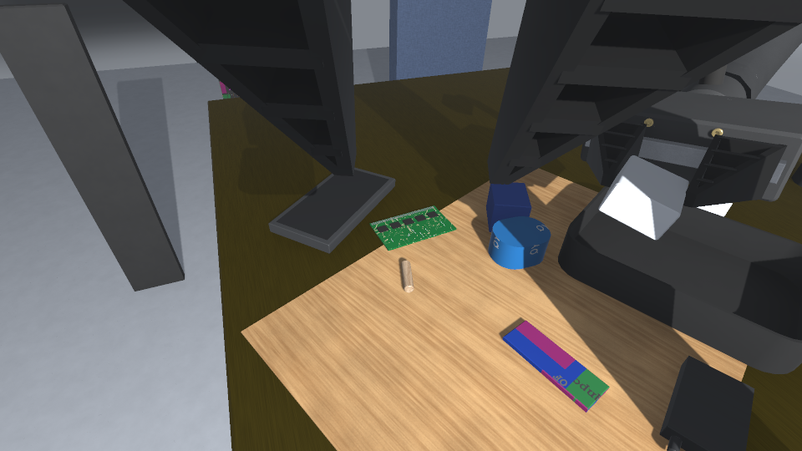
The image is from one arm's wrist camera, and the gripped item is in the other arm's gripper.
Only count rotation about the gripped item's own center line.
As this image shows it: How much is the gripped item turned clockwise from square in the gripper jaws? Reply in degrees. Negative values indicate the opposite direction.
+19
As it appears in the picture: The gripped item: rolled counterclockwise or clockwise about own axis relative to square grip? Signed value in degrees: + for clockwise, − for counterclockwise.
+19
